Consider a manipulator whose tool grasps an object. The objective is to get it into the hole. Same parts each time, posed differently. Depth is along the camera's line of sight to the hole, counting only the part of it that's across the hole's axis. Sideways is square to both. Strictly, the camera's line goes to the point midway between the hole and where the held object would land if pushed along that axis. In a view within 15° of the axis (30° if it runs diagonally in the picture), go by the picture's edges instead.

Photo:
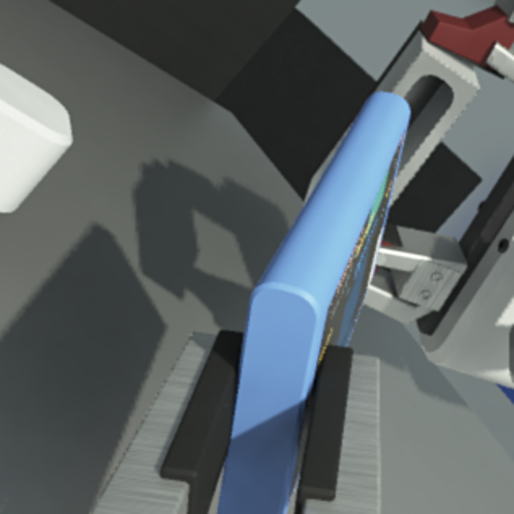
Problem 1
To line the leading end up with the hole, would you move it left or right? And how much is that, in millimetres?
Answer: 3.4 mm right

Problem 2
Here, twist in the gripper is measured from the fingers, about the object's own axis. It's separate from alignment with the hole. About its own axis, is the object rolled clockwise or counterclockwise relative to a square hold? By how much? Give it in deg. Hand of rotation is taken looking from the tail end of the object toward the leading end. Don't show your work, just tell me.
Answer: 3 degrees clockwise

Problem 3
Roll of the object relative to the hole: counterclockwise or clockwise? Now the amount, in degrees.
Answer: 23 degrees counterclockwise

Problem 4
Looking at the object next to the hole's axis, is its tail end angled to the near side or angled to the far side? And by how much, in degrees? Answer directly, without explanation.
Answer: 6 degrees to the far side

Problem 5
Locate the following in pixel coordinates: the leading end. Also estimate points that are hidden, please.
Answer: [370, 191]

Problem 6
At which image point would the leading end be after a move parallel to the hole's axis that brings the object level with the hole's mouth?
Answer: [375, 149]

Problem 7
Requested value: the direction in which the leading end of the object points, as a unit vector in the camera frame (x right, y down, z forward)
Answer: [0.18, -0.38, 0.91]

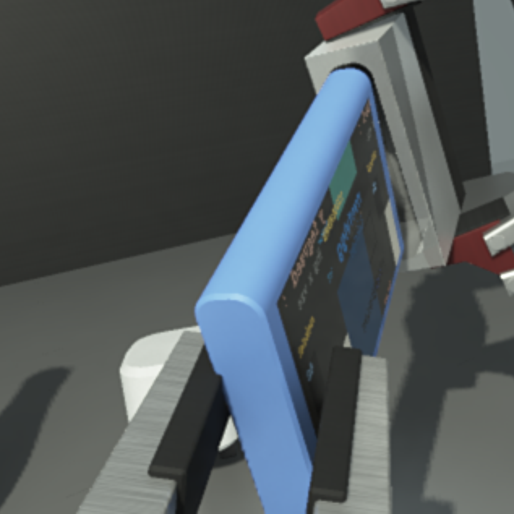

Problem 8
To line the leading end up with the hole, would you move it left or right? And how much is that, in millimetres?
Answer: 1.7 mm right

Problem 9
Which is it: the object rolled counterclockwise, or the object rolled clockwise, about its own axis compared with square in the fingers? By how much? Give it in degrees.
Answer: 18 degrees counterclockwise

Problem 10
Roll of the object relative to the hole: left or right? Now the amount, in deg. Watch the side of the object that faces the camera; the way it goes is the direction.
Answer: 8 degrees right

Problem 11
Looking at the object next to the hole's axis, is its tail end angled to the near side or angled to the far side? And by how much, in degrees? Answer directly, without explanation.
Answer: 6 degrees to the far side

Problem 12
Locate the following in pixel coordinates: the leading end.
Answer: [366, 169]

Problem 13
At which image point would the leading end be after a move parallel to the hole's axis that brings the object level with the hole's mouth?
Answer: [374, 155]

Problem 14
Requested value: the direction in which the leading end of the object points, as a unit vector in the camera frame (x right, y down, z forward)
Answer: [0.17, -0.46, 0.87]

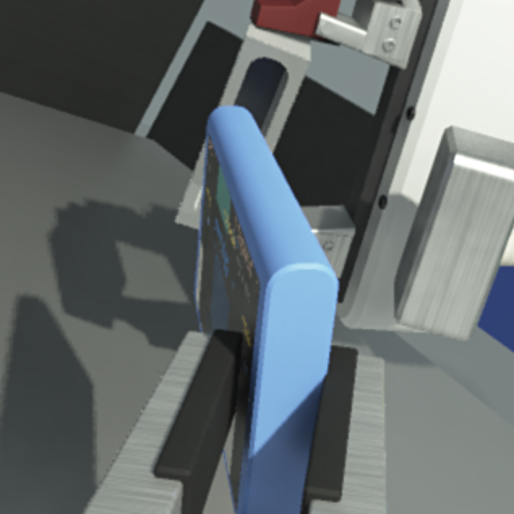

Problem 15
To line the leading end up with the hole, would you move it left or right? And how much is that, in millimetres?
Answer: 0.4 mm right

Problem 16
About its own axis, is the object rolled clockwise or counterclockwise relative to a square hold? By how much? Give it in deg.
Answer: 0 degrees

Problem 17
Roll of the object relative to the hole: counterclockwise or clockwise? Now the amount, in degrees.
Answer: 15 degrees counterclockwise

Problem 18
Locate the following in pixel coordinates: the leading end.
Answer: [222, 209]

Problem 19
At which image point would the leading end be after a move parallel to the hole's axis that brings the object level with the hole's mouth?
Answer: [237, 150]

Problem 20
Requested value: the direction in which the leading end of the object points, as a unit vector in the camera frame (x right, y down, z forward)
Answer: [-0.31, -0.31, 0.90]

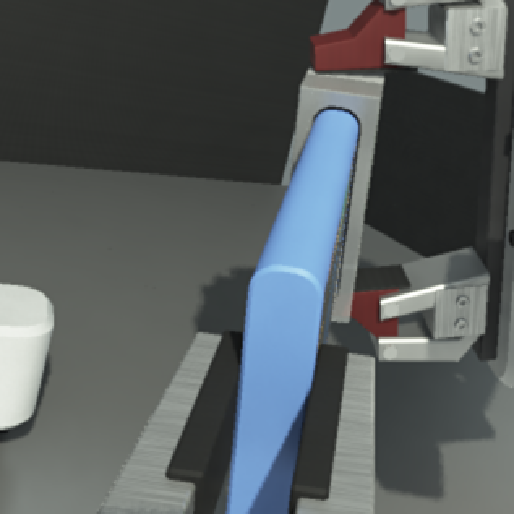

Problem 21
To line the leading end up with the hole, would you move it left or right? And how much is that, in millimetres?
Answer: 0.0 mm

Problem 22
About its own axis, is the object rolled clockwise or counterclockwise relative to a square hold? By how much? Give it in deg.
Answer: 0 degrees

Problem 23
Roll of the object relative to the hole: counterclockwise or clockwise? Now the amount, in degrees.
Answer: 0 degrees

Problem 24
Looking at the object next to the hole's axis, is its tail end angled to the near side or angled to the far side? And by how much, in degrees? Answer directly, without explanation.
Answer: 0 degrees

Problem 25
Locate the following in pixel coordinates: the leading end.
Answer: [325, 211]

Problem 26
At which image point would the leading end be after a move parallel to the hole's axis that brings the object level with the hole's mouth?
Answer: [325, 210]

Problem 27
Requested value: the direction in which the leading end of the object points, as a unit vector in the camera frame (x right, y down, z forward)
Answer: [0.03, -0.30, 0.95]
